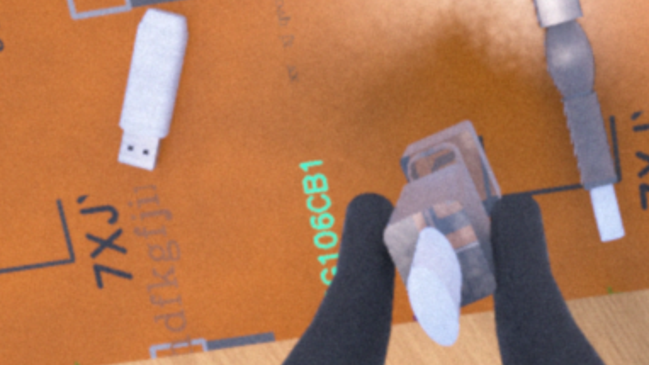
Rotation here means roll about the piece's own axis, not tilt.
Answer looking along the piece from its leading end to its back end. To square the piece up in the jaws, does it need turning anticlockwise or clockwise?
Anticlockwise
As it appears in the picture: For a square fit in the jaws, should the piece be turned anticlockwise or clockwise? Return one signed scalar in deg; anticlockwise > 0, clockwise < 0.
-24
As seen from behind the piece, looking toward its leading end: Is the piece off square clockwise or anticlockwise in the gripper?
Anticlockwise
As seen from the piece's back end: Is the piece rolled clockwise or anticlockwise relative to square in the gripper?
Anticlockwise
